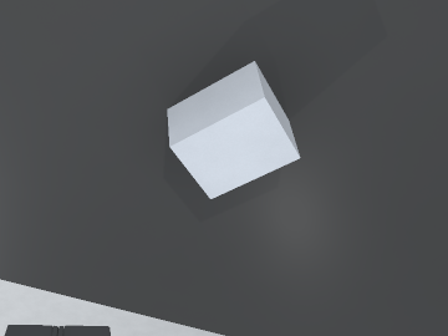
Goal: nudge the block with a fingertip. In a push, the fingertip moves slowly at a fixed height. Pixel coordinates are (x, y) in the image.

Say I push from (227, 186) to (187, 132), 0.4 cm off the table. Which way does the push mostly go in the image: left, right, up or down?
up

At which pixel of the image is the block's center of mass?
(231, 133)

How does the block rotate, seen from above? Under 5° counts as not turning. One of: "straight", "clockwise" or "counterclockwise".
clockwise
